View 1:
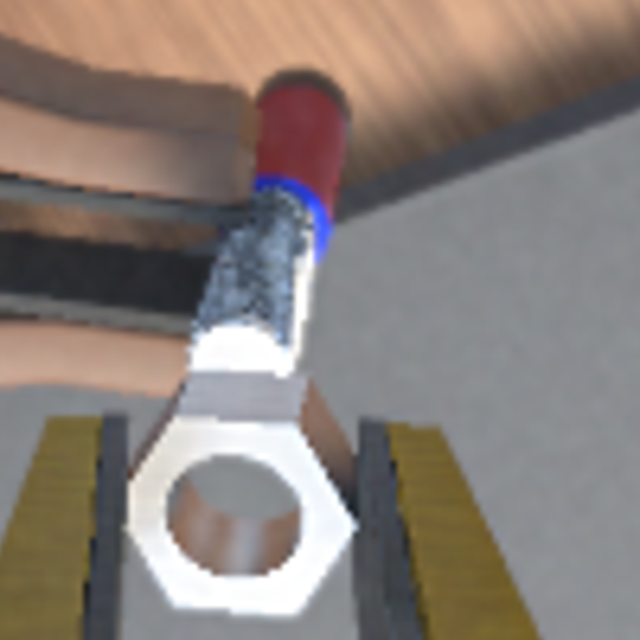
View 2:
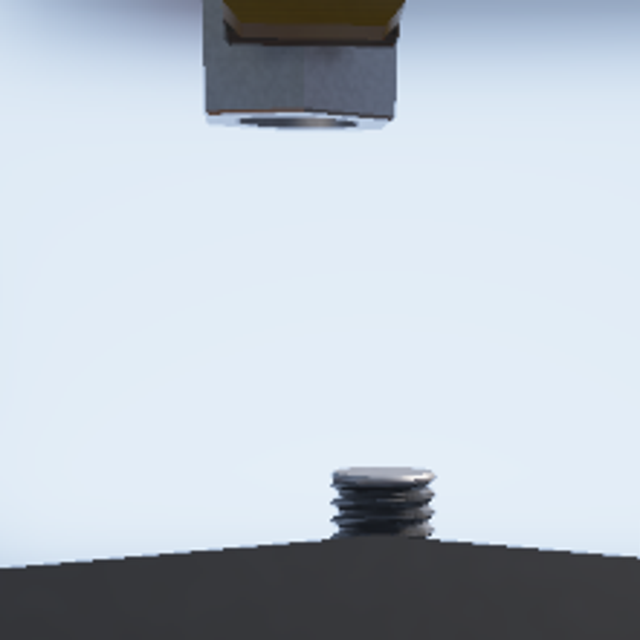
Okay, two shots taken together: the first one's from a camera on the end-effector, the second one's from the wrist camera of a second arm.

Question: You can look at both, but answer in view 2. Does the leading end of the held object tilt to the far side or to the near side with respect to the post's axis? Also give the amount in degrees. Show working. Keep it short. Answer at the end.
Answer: If it were straight, the held object would be seen about 97° from end-on
It's seen about 95° from end-on
Its tail end leans 97 - 95 = 2° to the near side, so its leading end points to the far side
Answer: far side, 2°
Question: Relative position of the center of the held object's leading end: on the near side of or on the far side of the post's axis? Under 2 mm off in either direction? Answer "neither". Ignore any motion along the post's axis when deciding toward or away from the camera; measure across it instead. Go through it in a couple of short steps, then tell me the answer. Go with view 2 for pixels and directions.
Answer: View 2: leading end at (297,122), post at (383,471)
View 1: leading end at (250,460), post at (238,369)
Let g be the gap along the axis, d the offset away from view 2's camera, and s the offset to the right in view 2
s ≈ -7.5 mm
In view 2 it looks 29.7 mm out along the axis: 0.99 g + 0.1 d = 29.7
In view 1 it looks 2.6 mm across the axis (right is positive): 0.99 d + 0.13 s = 2.6
Solving: g = 29.6 mm, d = 3.6 mm
Answer: far side
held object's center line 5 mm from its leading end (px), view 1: (241,493)
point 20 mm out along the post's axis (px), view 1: (211,478)
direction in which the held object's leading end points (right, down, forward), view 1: [0.15, -0.28, 0.95]
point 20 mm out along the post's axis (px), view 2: (384,237)
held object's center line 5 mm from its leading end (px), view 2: (297,58)
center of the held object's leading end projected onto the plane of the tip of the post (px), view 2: (301,467)
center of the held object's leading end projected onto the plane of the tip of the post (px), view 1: (285,300)
